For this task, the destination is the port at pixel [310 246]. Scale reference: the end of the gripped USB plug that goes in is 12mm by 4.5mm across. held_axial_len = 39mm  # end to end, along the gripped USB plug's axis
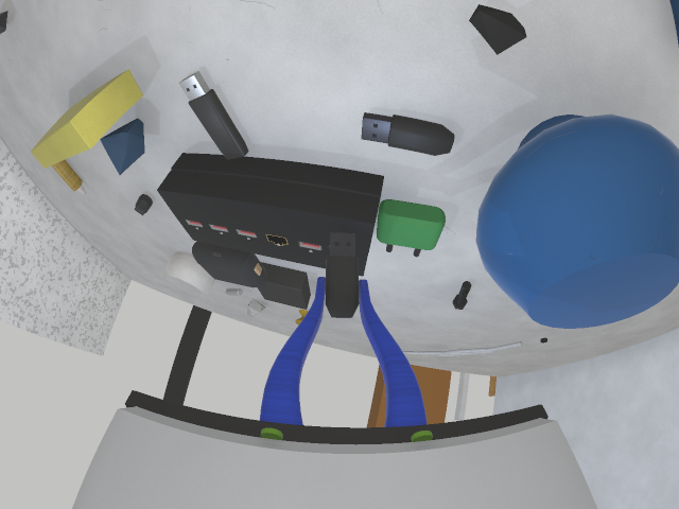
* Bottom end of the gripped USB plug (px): (342, 234)
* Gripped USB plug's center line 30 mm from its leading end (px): (342, 297)
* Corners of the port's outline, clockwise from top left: (298, 241), (320, 245), (321, 250), (299, 246)
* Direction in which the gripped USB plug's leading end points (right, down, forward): [0.00, -0.97, 0.25]
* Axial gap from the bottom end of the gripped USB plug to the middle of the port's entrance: 2.9 mm
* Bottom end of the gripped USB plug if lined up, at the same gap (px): (308, 250)
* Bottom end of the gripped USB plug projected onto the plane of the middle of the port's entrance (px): (343, 229)
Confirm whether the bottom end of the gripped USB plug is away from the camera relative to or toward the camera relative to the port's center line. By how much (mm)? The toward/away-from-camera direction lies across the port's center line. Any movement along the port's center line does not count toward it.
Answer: Toward, 26.0 mm
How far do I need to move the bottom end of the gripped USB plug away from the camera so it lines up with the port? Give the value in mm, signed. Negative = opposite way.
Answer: 26.0
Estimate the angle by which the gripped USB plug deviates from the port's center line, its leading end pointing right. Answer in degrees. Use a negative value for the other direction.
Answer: -14
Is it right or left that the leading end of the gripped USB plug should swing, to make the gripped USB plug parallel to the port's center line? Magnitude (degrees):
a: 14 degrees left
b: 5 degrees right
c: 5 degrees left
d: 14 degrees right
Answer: d
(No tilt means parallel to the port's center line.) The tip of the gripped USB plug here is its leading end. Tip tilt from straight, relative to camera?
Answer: 12° toward the camera.
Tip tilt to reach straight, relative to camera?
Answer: 12° away from the camera.
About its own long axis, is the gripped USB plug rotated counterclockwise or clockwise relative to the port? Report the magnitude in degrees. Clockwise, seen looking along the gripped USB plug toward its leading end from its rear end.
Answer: Clockwise, 3 degrees
